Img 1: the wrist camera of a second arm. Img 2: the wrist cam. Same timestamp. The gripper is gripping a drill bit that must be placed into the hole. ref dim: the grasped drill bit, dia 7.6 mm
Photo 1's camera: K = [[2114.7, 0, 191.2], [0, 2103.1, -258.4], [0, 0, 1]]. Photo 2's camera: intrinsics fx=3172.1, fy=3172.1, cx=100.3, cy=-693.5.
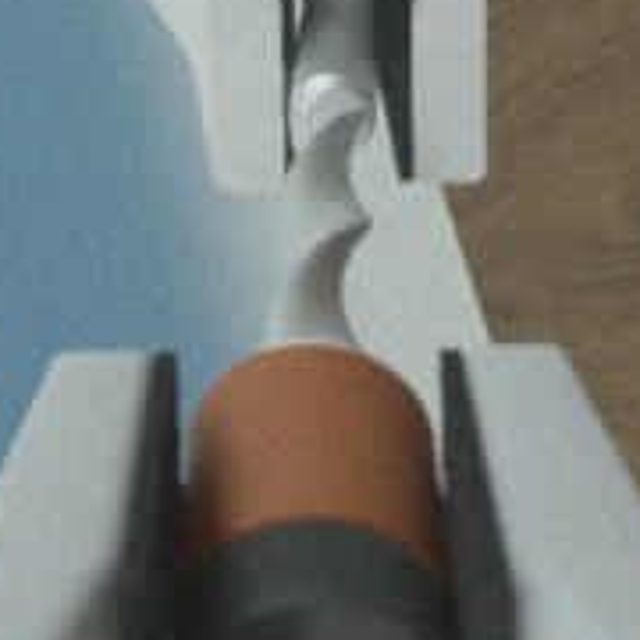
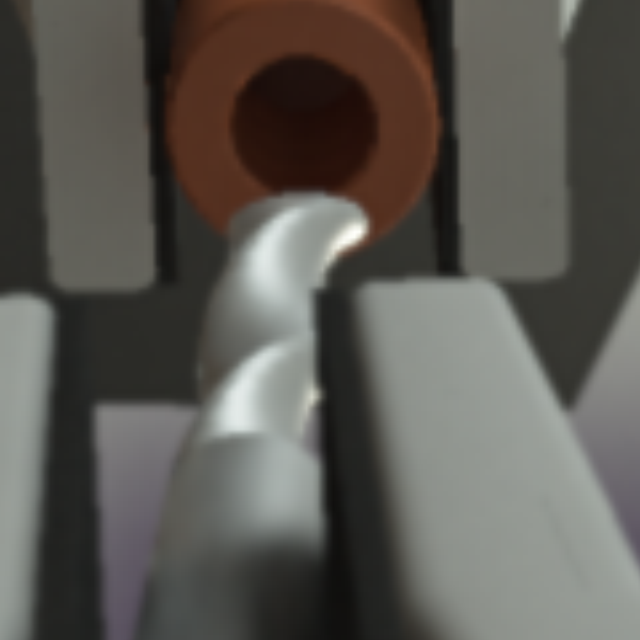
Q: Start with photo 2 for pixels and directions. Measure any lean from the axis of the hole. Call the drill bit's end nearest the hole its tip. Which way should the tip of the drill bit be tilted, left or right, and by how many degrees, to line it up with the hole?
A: Left, 4 degrees
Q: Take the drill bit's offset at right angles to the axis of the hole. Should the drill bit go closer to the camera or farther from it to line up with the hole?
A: Closer
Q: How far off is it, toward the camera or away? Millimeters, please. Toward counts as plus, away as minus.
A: -1 mm
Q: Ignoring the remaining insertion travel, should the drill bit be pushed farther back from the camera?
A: No.
